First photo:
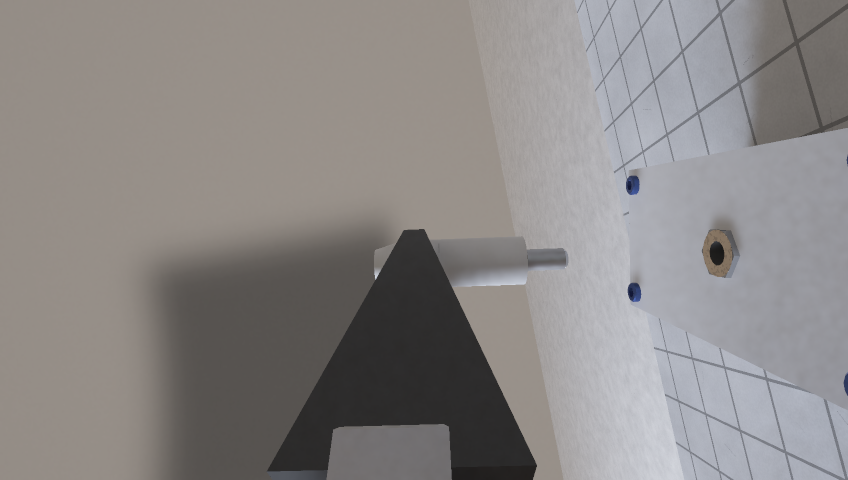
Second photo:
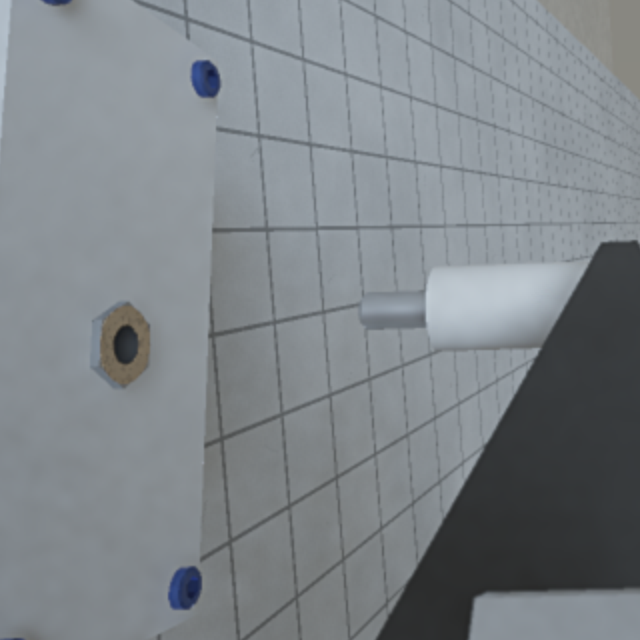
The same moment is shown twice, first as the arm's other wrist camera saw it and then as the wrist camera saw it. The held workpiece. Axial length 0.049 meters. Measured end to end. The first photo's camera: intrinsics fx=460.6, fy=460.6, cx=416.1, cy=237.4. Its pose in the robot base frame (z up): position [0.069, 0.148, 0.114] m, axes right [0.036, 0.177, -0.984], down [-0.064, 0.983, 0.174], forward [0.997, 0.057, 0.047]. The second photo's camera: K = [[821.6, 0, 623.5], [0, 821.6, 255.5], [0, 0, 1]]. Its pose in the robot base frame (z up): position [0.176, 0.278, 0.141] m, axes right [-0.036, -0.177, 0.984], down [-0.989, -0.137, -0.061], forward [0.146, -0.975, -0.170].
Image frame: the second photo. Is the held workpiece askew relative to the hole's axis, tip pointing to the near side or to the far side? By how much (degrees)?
near side, 0.3°
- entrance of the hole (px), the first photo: (716, 253)
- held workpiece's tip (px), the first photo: (566, 258)
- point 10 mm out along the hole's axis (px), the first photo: (675, 254)
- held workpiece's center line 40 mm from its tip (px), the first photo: (409, 264)
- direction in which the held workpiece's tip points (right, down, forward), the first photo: [1.00, -0.04, -0.03]
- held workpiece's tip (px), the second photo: (362, 311)
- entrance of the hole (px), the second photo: (126, 344)
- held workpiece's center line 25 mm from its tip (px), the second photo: (533, 305)
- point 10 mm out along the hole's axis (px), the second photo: (192, 342)
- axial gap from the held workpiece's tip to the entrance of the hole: 3.55 cm
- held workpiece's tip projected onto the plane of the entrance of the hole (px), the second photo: (126, 320)
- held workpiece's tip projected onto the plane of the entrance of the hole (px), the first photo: (708, 253)
